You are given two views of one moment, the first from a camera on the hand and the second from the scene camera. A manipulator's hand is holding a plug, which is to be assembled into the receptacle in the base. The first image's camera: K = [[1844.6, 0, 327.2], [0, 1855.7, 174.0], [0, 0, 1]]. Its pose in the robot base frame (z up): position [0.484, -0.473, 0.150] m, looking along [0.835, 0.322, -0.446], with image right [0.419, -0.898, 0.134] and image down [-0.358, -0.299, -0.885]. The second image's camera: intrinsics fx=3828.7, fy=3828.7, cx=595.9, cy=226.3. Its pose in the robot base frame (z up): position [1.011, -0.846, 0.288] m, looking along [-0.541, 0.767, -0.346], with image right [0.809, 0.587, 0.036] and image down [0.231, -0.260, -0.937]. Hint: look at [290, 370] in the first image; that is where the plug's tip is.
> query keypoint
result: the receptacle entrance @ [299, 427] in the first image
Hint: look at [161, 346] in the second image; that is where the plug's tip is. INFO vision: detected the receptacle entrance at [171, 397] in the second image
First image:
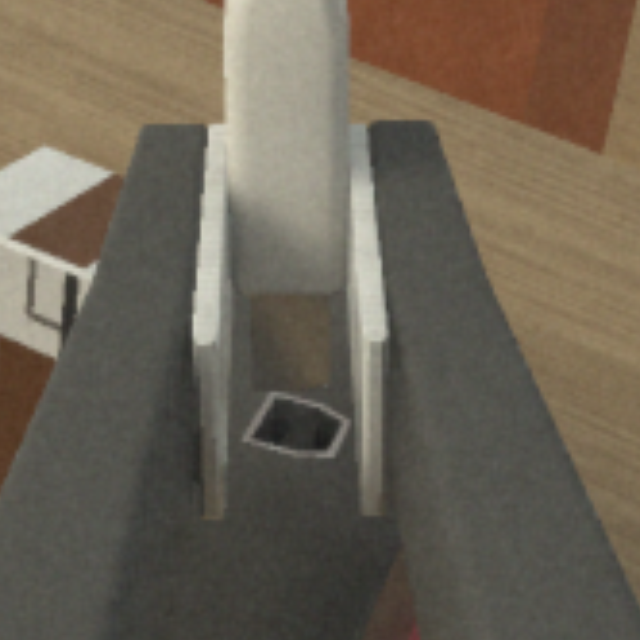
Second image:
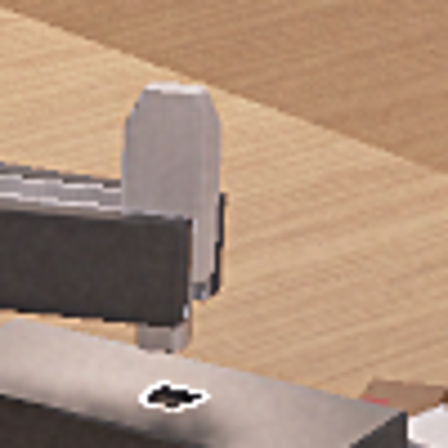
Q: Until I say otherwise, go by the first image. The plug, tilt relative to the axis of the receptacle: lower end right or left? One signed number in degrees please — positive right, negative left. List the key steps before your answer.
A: Lower end at [290, 370]
30 mm back along its center line: [287, 82]
If it were straight, that would be at [332, 87]
The difference has a component of 46.0 px left
At about 11.2 px/mm, that's 46.0 / 11.2 = 4.1 mm
Its rear end leans asin(4.1 / 30) = 8° that way, so its lower end points right
So: 8
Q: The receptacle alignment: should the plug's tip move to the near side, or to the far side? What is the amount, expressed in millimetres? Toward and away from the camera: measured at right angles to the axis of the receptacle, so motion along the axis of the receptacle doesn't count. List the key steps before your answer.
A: The first image: lower end at [290, 370], receptacle at [299, 427]
The second image: lower end at [161, 346], receptacle at [171, 397]
Let g be the gap along the axis, d the offset away from the first image's camera, and s the offset to the right in the first image
s ≈ -1.7 mm
In the first image it looks 5.2 mm out along the axis: 0.83 g + 0.56 d = 5.2
In the second image it looks -1.7 mm across the axis (right is positive): 0.93 d - 0.36 s = -1.7
Solving: g = 7.9 mm, d = -2.5 mm
So: Far side, 2.5 mm
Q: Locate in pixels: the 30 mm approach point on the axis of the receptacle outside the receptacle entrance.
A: [340, 157]
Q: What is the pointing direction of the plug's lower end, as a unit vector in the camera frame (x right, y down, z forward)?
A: [0.00, 0.90, 0.44]
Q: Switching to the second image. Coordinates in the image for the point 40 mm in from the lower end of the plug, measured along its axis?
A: [174, 103]
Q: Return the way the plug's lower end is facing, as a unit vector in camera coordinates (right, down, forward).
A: [-0.08, 0.97, 0.22]
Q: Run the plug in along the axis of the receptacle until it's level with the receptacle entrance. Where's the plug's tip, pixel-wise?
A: [161, 391]
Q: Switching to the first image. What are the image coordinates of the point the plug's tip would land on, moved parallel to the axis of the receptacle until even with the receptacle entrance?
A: [280, 438]
